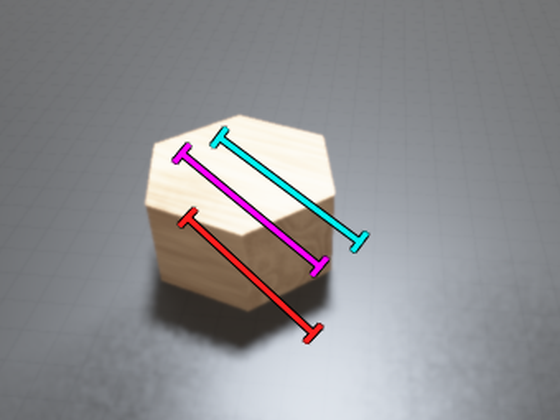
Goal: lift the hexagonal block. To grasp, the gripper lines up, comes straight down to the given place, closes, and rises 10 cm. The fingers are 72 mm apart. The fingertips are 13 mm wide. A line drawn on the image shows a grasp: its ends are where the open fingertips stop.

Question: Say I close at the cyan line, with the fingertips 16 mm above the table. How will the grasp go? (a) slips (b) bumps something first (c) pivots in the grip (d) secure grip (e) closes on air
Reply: d
